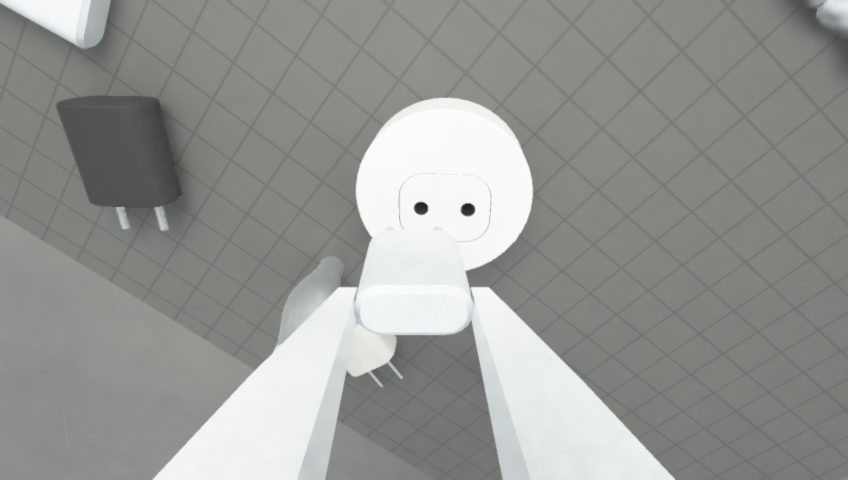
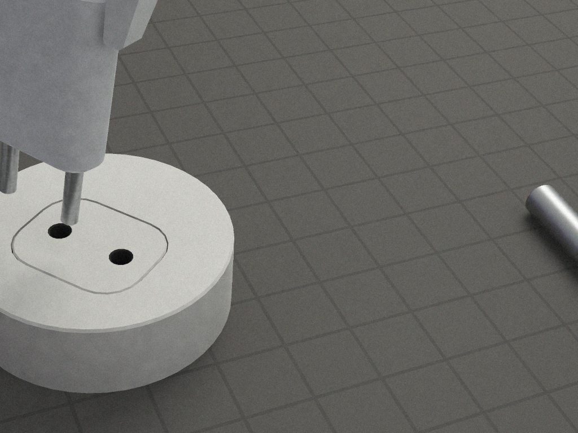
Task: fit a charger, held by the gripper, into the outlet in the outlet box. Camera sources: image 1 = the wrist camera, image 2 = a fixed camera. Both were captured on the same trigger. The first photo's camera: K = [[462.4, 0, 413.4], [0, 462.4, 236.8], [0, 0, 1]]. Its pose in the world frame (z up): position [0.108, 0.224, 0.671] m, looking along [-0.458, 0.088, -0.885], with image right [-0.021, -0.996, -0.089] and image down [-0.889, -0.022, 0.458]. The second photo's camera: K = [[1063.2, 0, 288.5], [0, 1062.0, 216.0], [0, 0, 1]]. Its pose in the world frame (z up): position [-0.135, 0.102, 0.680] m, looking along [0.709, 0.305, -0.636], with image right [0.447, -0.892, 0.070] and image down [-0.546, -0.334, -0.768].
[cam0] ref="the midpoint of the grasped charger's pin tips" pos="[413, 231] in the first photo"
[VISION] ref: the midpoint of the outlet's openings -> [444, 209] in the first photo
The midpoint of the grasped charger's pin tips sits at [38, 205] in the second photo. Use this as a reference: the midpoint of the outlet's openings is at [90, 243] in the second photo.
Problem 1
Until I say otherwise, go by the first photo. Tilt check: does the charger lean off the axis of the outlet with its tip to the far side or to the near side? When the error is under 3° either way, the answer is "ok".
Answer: far side
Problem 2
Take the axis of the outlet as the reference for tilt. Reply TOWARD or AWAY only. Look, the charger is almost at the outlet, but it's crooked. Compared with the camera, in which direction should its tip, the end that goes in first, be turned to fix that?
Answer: TOWARD
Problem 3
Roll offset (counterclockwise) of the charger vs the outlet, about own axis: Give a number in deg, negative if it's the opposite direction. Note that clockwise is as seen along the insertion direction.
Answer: 0
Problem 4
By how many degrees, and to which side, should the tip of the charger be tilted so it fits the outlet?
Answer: 4° to the right
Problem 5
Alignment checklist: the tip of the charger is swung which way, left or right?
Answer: left
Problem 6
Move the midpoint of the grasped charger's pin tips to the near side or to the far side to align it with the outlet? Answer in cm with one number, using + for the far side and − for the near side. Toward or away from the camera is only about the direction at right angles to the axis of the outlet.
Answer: -0.63
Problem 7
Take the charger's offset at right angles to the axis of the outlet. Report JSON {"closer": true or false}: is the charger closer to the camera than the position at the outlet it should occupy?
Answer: {"closer": false}
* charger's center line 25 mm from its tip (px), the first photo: [413, 255]
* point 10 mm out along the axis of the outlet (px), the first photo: [443, 219]
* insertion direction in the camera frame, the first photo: [0.09, -0.46, 0.88]
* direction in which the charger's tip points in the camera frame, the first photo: [0.00, -0.35, 0.94]
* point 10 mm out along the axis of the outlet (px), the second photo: [88, 213]
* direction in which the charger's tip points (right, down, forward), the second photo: [-0.20, 0.80, 0.57]
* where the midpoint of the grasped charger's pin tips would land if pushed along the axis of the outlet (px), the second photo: [41, 238]
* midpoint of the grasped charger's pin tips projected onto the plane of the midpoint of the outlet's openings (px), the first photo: [416, 219]
